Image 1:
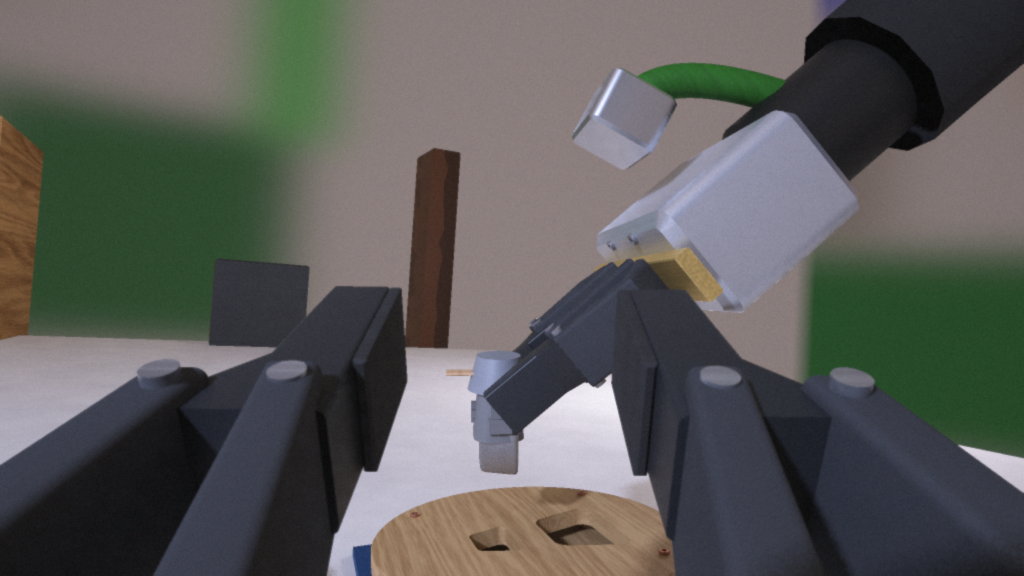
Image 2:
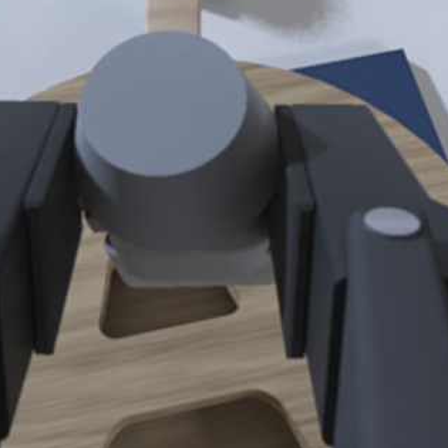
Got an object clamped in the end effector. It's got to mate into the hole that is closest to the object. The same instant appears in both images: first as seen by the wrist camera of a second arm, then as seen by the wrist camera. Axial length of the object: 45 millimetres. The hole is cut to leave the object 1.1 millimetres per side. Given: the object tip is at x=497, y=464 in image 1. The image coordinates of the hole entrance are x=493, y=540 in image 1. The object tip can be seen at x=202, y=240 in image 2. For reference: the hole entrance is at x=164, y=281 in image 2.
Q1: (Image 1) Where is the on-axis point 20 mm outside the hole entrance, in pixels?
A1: x=492, y=489
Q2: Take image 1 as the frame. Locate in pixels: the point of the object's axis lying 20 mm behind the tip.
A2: x=498, y=416
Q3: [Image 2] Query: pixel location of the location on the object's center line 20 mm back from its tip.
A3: x=187, y=189
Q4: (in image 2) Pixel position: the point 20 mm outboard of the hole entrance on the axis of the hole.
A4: x=160, y=241
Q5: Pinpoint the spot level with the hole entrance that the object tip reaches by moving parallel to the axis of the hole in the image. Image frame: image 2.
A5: x=200, y=295
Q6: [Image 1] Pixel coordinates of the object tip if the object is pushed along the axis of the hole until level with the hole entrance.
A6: x=499, y=533
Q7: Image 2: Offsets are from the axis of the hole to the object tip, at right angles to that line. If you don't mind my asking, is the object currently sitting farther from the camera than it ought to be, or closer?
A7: closer
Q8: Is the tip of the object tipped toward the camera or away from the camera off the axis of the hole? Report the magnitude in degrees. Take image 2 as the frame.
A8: 1° away
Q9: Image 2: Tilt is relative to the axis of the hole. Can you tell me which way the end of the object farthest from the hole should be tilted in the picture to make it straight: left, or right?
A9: Right
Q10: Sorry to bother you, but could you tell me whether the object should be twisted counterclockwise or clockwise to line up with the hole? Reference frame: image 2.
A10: Counterclockwise
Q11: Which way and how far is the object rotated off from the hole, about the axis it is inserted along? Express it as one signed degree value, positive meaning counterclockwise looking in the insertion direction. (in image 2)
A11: -13°
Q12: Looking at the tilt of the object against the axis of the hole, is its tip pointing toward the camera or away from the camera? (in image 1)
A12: away
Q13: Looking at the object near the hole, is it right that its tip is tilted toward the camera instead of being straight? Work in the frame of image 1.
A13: No
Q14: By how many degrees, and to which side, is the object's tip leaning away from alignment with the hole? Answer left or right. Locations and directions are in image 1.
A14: 2 degrees, left
